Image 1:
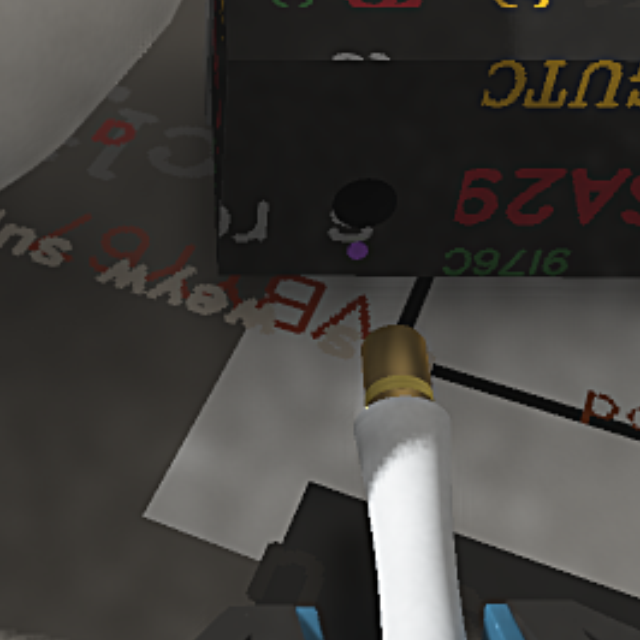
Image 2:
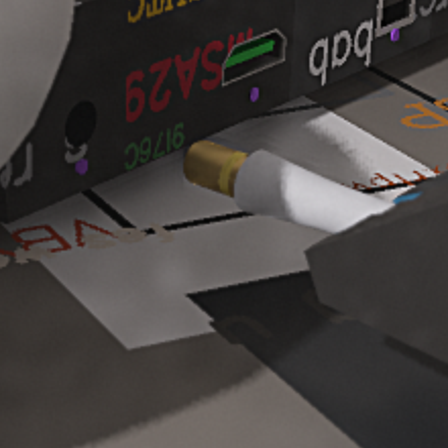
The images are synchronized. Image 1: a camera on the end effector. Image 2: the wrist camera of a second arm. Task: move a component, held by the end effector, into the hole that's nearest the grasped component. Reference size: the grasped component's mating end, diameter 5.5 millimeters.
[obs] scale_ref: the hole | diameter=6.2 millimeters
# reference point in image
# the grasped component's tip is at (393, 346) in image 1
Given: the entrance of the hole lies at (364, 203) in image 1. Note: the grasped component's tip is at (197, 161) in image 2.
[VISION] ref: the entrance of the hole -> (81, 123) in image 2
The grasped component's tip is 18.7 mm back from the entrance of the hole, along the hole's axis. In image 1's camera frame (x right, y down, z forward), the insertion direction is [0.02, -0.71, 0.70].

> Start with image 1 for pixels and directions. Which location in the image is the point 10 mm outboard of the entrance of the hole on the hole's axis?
(377, 274)

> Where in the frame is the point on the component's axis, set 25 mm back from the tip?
(420, 607)

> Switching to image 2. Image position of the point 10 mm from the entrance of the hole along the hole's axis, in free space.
(141, 142)

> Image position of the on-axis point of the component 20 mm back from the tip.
(330, 207)

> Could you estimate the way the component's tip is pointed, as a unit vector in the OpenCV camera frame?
[-0.66, -0.30, 0.69]

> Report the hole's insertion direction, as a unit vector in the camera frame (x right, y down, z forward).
[-0.70, -0.28, 0.65]

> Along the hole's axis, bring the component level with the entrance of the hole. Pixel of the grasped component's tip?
(82, 124)

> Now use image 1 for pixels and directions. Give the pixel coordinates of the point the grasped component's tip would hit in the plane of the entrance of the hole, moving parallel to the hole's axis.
(367, 205)
